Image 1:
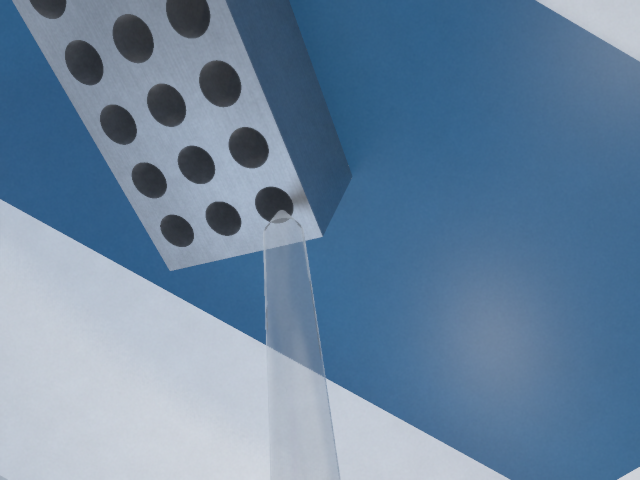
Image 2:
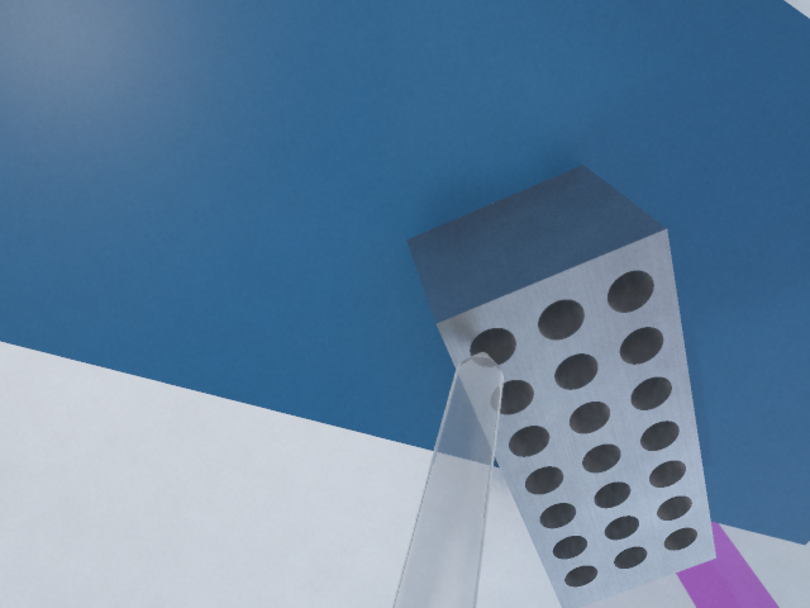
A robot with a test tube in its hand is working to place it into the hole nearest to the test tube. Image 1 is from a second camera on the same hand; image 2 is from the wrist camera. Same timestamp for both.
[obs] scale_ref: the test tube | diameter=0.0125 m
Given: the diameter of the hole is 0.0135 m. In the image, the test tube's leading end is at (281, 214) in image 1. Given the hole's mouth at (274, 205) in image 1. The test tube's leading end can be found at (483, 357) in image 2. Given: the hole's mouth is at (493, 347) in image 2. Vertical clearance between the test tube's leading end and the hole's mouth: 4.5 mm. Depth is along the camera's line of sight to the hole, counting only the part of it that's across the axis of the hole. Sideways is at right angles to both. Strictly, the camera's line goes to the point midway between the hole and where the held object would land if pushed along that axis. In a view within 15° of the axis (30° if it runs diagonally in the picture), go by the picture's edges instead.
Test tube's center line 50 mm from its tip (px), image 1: (292, 332)
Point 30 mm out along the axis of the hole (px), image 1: (238, 251)
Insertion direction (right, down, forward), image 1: [0.24, -0.49, 0.84]
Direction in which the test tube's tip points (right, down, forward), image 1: [-0.11, -0.61, 0.79]
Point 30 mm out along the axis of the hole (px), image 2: (527, 420)
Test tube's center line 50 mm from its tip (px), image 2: (459, 476)
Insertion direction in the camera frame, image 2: [-0.15, -0.51, 0.85]
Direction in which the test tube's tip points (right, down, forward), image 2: [0.21, -0.39, 0.90]
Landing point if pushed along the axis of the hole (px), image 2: (478, 347)
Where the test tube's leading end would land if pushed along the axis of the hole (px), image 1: (286, 208)
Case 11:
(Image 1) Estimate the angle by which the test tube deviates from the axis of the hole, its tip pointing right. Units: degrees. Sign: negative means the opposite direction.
-21.3
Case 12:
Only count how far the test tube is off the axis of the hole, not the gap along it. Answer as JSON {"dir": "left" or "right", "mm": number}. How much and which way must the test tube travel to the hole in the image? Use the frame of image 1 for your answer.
{"dir": "left", "mm": 3.7}
